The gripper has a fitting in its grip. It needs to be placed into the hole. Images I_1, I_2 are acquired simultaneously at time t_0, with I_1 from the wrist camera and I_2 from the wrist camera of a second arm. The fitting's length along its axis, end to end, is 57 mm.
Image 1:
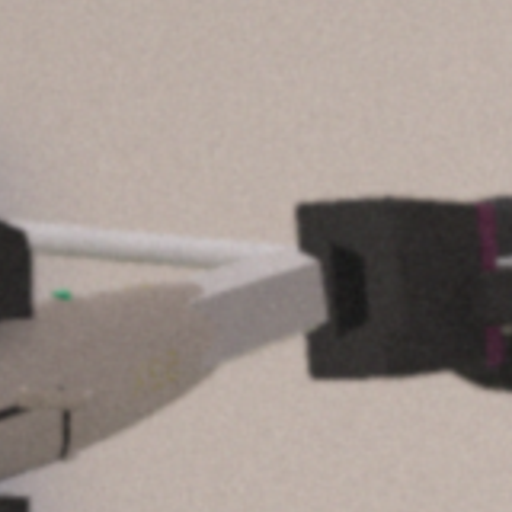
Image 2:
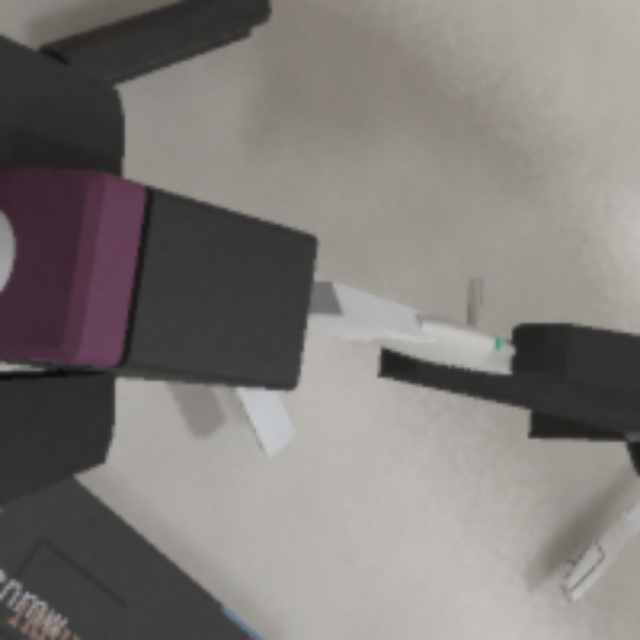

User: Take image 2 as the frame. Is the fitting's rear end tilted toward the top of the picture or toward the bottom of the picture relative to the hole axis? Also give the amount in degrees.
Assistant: down, 2 deg
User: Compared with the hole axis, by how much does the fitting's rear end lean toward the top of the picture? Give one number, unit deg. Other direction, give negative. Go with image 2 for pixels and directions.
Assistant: -2
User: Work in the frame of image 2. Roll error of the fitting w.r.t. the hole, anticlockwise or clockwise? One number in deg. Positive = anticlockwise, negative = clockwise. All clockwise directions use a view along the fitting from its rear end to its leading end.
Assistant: -3
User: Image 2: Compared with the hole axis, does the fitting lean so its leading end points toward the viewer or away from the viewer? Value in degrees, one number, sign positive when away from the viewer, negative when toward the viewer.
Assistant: -10
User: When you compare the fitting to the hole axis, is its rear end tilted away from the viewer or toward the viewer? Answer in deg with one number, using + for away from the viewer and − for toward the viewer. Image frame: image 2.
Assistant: +10
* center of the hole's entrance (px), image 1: [349, 290]
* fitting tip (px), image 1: [311, 290]
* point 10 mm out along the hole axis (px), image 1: [296, 292]
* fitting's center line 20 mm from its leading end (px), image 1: [187, 333]
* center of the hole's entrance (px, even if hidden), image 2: [210, 307]
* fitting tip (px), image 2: [298, 297]
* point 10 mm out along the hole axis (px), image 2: [287, 322]
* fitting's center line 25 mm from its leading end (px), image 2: [410, 331]
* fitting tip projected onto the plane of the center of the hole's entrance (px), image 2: [215, 278]
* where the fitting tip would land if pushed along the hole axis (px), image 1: [368, 288]
